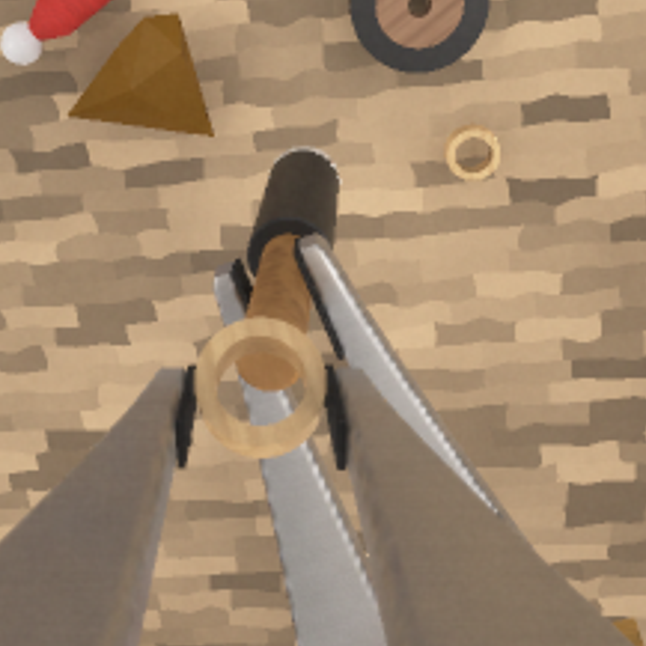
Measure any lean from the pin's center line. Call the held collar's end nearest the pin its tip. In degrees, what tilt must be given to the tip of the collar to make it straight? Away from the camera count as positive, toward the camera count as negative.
-45°

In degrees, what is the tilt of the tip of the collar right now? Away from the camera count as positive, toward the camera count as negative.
+45°

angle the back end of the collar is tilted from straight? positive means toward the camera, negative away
+45°

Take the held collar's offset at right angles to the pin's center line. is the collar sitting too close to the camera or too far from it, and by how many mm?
too close to the camera, 1.8 mm

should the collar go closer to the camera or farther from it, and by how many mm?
farther from the camera, 1.8 mm
